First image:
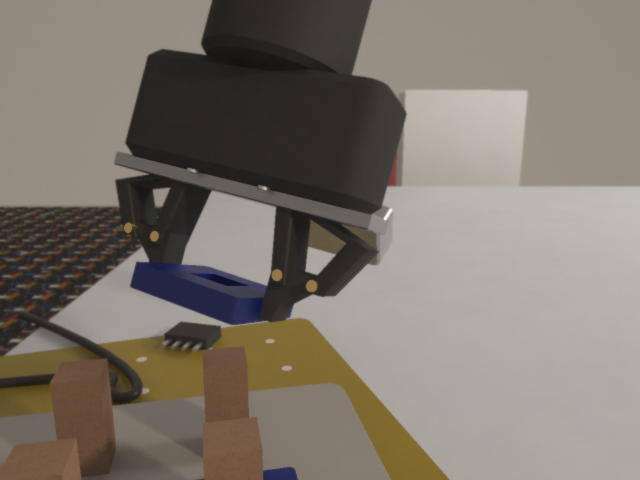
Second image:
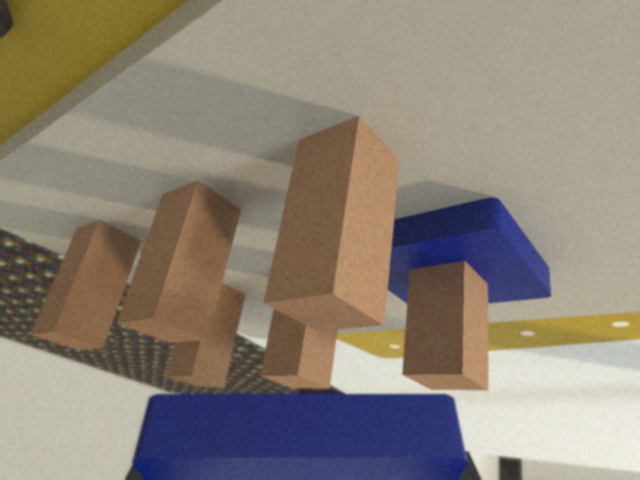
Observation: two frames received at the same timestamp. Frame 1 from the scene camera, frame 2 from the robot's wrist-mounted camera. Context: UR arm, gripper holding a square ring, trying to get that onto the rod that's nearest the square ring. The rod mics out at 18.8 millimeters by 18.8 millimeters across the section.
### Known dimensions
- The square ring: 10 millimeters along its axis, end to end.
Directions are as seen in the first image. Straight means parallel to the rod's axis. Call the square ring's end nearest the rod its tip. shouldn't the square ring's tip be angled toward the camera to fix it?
no

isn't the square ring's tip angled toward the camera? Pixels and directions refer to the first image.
yes

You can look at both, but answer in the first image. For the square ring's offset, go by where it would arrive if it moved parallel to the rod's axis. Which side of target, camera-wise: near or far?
Near.

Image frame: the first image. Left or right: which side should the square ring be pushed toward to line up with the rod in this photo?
right

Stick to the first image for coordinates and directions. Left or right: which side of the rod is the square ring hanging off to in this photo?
left

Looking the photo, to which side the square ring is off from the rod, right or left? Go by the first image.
Left

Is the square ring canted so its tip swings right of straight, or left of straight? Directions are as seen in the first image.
Left

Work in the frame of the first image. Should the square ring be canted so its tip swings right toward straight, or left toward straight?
Right

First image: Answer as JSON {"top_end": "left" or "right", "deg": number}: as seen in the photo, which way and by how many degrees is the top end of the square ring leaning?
{"top_end": "right", "deg": 17}
